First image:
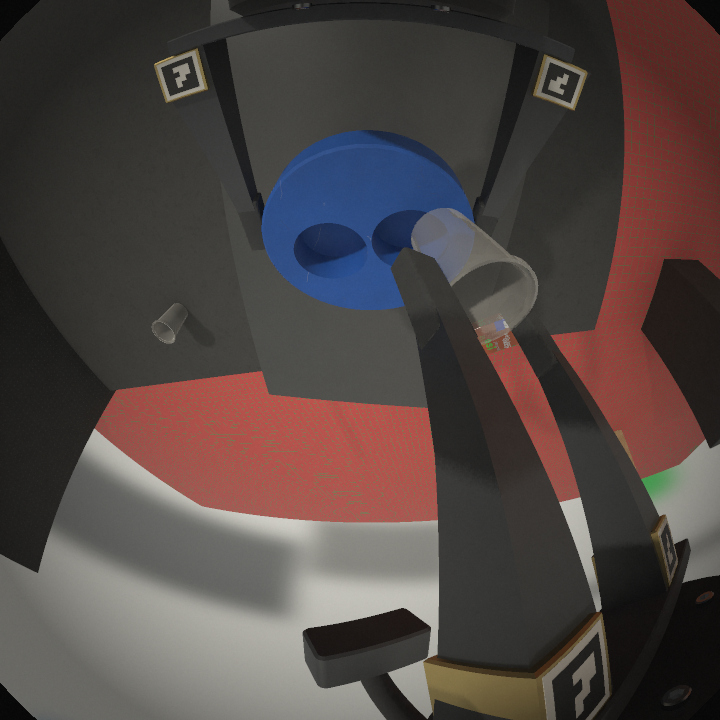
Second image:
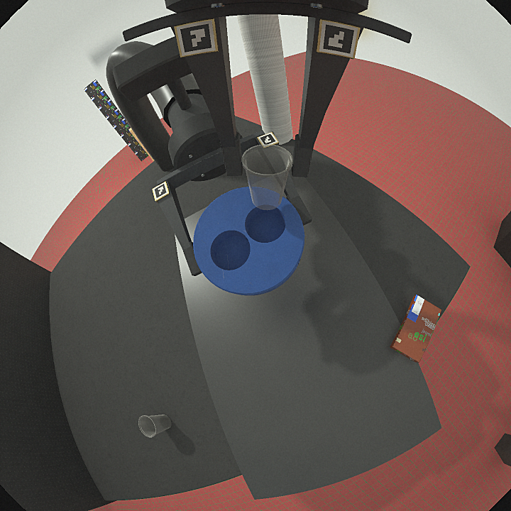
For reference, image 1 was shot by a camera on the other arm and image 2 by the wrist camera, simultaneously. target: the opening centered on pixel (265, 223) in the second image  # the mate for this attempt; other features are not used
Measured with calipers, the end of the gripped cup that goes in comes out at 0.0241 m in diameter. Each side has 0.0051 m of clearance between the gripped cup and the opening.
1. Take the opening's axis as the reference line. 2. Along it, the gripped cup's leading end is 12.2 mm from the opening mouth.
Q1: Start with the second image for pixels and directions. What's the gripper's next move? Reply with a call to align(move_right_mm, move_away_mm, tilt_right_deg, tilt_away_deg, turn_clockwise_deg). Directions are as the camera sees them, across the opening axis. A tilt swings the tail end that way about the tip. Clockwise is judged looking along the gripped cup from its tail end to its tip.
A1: align(-5.9, -15.8, -8, -12, 0)
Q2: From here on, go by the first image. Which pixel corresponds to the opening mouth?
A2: (410, 242)
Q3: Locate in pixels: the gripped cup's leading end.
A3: (441, 235)
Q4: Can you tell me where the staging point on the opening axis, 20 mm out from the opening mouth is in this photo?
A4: (414, 273)
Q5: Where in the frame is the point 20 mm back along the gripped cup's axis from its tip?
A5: (461, 264)
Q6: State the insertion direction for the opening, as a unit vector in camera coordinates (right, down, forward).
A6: [0.04, -0.88, 0.48]
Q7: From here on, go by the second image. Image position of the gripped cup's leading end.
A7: (266, 198)
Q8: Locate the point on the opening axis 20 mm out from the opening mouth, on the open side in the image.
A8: (262, 213)
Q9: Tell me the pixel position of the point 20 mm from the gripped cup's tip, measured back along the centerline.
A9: (267, 181)
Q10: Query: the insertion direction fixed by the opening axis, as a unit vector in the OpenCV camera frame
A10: [0.13, 0.21, 0.97]
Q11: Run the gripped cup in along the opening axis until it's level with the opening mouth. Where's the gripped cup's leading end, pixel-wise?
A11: (268, 205)
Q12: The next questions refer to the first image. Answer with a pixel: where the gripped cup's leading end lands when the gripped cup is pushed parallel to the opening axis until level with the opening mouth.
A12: (436, 218)
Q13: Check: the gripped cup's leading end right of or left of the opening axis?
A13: right
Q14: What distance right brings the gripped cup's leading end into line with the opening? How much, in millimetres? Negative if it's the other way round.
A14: -12.9
